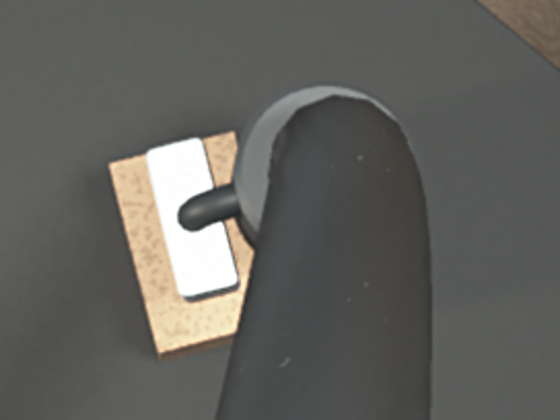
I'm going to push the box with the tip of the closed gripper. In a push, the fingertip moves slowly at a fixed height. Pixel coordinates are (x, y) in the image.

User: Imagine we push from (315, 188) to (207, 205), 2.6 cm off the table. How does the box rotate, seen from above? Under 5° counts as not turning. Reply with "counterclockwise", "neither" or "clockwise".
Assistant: counterclockwise
